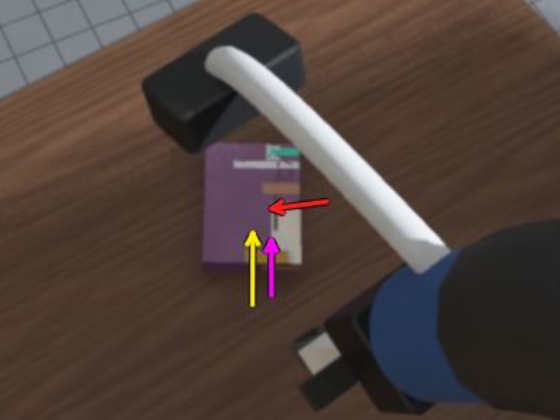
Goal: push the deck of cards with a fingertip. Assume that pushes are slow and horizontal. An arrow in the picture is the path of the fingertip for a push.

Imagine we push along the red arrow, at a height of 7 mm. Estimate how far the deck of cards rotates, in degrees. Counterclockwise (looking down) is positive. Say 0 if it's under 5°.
0
